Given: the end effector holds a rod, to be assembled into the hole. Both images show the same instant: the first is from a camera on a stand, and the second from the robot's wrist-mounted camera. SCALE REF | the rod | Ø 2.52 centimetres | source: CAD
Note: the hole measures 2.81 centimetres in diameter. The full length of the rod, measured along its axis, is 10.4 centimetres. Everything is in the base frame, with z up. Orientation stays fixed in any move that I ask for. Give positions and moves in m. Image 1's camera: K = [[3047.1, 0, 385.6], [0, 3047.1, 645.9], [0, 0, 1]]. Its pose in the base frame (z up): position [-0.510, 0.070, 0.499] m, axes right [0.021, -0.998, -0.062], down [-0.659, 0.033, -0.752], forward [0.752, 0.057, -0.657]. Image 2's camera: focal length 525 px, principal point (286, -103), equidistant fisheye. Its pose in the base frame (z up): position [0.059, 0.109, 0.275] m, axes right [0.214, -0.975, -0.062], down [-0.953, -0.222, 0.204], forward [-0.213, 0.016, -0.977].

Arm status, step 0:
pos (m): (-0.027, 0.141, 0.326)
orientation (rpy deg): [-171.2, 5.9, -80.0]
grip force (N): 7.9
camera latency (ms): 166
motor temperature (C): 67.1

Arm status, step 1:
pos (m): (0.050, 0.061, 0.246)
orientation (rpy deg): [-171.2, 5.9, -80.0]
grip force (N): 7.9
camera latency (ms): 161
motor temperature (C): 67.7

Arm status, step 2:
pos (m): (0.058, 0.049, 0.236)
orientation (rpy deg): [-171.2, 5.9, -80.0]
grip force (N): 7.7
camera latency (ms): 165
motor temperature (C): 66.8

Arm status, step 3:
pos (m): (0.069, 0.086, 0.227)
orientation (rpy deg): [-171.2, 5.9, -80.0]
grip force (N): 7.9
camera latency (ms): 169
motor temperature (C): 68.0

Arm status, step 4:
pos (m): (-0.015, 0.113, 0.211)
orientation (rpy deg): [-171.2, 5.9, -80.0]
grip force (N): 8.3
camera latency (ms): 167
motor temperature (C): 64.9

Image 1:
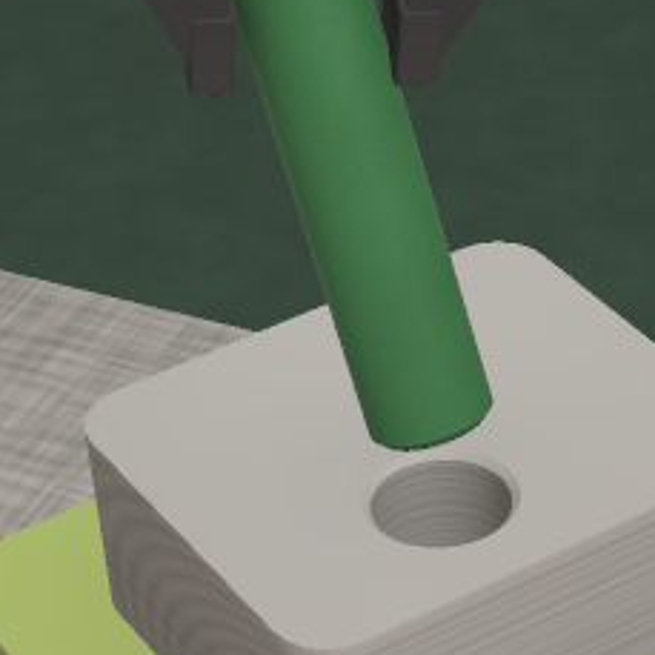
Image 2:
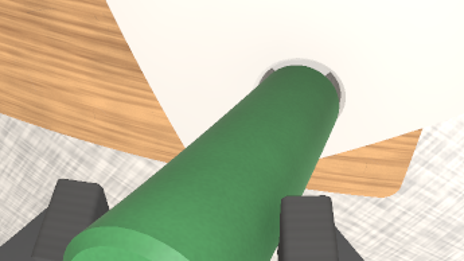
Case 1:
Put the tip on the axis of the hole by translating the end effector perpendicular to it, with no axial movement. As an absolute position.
(-0.022, 0.112, 0.211)
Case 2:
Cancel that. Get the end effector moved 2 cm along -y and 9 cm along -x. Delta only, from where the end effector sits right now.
(-0.090, -0.020, 0.000)
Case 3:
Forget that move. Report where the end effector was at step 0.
(-0.027, 0.141, 0.326)
